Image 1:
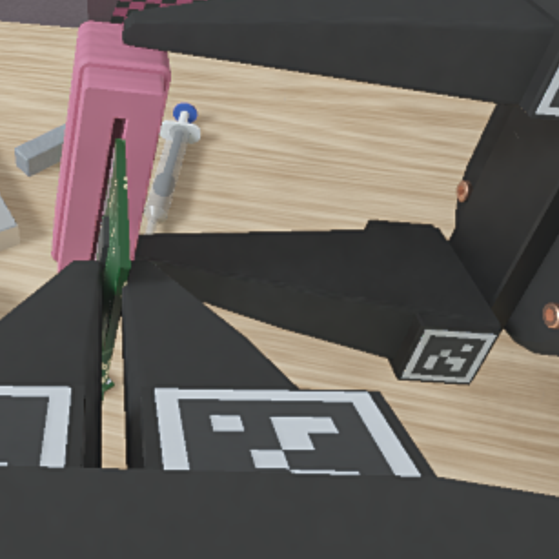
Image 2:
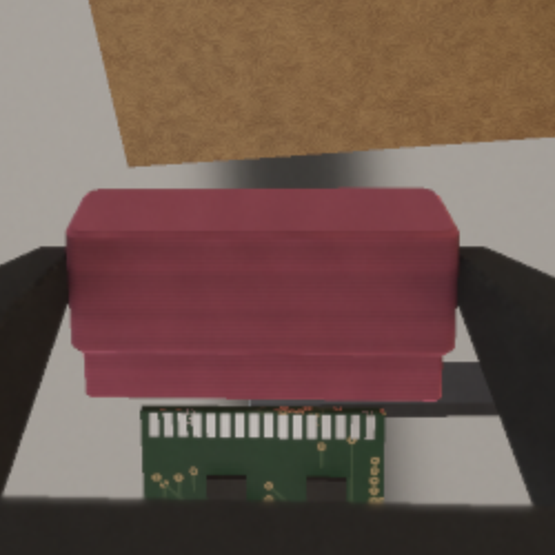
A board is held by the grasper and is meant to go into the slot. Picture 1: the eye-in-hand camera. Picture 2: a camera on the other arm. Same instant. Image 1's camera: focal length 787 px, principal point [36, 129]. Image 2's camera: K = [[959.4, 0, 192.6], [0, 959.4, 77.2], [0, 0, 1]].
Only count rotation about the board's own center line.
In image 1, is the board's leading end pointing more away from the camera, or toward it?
away
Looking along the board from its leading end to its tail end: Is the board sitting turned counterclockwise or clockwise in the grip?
counterclockwise
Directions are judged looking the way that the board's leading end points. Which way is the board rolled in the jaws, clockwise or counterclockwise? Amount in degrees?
clockwise, 9°
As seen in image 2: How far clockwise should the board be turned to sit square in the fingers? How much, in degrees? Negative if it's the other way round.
9
